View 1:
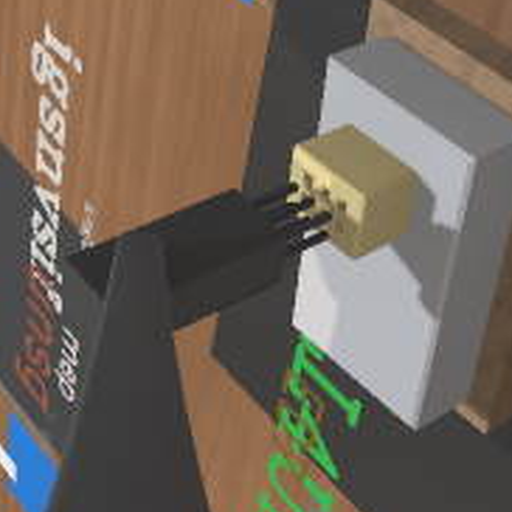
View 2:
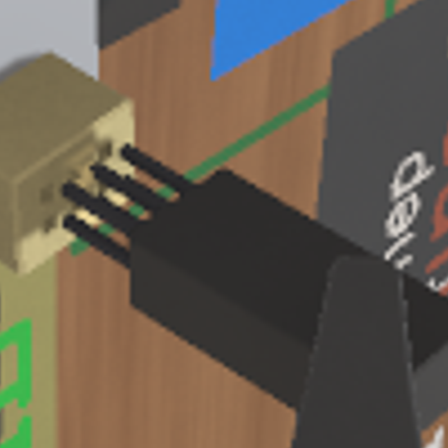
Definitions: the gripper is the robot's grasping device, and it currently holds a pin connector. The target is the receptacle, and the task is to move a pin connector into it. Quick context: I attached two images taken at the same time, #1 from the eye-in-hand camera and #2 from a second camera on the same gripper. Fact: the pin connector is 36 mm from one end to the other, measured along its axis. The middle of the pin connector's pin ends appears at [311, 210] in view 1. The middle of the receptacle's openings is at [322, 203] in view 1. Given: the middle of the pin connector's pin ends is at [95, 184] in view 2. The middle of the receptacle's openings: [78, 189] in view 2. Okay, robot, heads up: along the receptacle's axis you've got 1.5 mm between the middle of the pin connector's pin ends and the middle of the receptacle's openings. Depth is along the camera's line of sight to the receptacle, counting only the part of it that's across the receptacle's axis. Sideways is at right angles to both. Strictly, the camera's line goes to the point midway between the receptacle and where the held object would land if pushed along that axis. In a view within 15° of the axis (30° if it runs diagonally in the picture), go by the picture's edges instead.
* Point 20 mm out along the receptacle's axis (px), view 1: [205, 254]
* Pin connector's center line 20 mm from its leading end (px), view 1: [193, 263]
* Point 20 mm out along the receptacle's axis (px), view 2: [254, 300]
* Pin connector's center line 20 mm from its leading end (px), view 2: [273, 294]
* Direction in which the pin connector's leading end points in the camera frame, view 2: [-0.83, -0.40, 0.40]
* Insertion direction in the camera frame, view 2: [-0.83, -0.40, 0.40]
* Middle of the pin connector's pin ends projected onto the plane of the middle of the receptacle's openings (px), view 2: [82, 177]
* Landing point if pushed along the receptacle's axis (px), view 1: [319, 207]

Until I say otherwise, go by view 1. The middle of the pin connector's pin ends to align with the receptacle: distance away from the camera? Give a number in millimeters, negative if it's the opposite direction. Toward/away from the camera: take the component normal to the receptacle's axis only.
-1

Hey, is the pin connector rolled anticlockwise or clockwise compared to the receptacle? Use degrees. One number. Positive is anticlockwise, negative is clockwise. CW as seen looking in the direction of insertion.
-3
